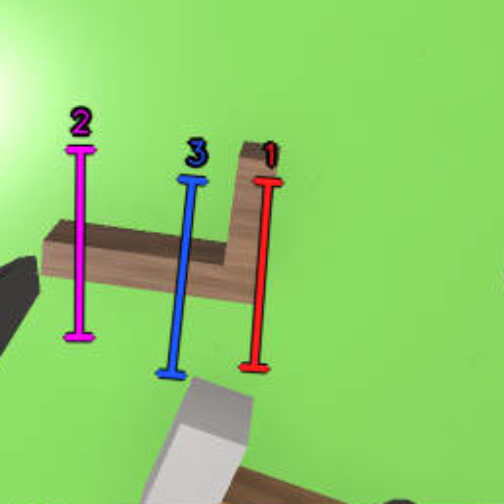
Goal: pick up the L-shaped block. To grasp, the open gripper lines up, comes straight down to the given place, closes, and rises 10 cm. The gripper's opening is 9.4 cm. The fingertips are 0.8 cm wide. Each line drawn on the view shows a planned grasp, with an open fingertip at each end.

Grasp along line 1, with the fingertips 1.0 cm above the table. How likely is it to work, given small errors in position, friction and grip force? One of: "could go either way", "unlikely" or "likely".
unlikely
